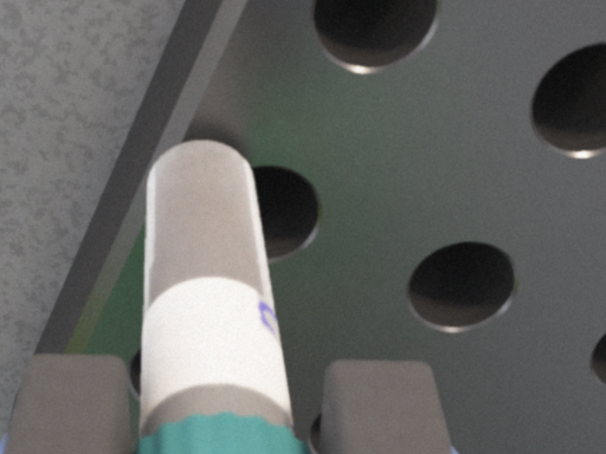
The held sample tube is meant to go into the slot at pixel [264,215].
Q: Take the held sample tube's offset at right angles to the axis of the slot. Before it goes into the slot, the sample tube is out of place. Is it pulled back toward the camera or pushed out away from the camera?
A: Pulled back

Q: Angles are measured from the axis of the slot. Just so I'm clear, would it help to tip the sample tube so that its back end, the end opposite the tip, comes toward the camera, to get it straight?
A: Yes

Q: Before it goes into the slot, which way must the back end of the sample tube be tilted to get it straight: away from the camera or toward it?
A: The back end must be tilted 2° toward the camera.

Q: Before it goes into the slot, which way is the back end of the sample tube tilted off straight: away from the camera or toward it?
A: The back end is tilted 2° away from the camera.

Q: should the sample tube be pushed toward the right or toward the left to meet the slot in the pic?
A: toward the right

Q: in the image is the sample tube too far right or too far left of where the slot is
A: too far left
